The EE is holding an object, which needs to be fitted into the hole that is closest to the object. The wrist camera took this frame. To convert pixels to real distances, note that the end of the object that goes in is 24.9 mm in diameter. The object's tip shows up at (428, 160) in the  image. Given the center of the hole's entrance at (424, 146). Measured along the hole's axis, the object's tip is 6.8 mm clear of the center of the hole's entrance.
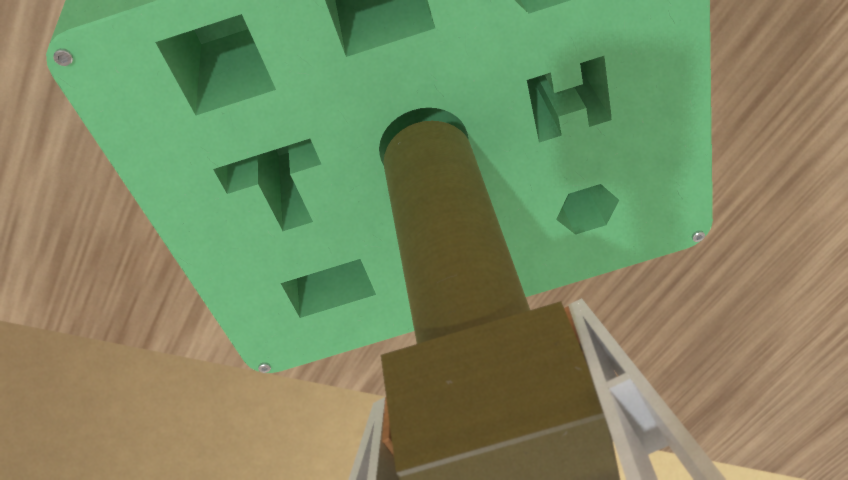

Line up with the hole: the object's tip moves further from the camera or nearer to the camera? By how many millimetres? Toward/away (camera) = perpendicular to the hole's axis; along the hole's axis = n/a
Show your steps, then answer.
Leading end at (428, 160), hole at (424, 146)
Gap along the axis ≈ 6.8 mm
Pushed straight in, it lands at (424, 146)
Its miss has a component of 0.3 px further from the camera
Scale that way ≈ 2.87 px/mm
Offset = 0.3 / 2.87 = 0.1 mm
Final answer: Nearer, 0.1 mm
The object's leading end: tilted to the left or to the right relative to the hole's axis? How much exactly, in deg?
0 degrees
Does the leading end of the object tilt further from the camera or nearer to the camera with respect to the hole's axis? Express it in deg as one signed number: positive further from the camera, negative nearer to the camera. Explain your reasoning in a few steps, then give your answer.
If it were straight, the object would be seen about 37° from end-on
It's seen about 32° from end-on
Its tail end leans 37 - 32 = 5° nearer to the camera, so its leading end points further from the camera
Final answer: 5
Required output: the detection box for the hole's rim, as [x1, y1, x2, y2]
[379, 107, 468, 182]
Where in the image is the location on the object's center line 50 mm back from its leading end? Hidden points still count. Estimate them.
(459, 274)
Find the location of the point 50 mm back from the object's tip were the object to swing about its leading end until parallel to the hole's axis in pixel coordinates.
(464, 286)
